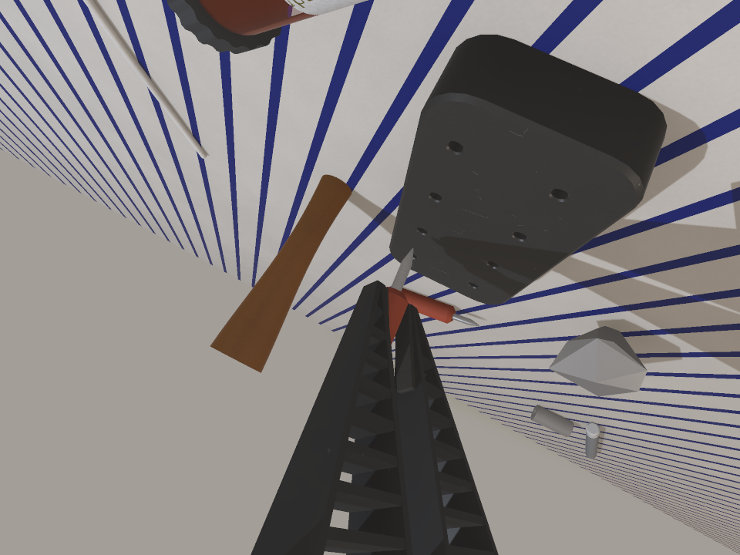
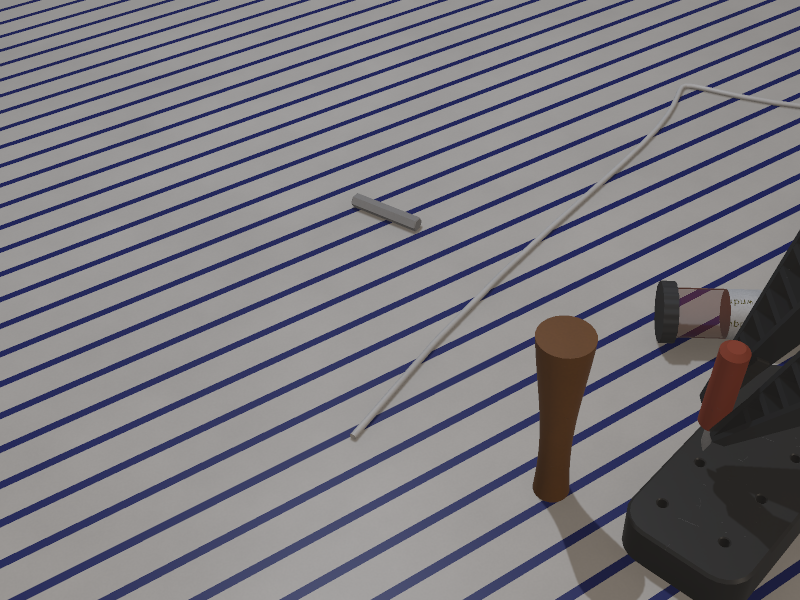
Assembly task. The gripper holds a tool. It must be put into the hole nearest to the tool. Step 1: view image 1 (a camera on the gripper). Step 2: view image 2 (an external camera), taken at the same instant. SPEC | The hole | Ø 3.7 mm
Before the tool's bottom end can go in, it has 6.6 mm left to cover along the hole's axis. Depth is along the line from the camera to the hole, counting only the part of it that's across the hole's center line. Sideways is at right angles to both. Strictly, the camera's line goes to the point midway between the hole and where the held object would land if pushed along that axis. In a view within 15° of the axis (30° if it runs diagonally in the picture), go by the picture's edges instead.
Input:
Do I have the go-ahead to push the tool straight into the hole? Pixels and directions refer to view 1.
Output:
No. Tilt the tool's tail end 4° left, pivoting on its tip. Then push it straight in.
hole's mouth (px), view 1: [422, 231]
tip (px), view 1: [413, 248]
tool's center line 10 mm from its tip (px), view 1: [401, 277]
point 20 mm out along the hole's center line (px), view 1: [394, 285]
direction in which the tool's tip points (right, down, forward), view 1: [0.39, -0.89, 0.24]
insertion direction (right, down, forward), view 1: [0.45, -0.85, 0.27]
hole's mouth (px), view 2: [700, 462]
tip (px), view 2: [702, 450]
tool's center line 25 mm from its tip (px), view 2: [717, 405]
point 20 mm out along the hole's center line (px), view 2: [709, 425]
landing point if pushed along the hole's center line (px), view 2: [700, 462]
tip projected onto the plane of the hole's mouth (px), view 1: [421, 231]
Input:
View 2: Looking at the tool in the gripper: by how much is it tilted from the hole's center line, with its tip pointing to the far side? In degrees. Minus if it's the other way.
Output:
3
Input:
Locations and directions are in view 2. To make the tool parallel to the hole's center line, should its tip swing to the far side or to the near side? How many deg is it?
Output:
near side, 3°
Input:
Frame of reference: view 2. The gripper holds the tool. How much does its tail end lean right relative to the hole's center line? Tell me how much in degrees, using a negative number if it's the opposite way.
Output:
3
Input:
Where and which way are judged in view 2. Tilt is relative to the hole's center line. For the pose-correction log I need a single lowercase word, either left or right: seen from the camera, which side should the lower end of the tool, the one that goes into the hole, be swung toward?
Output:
right
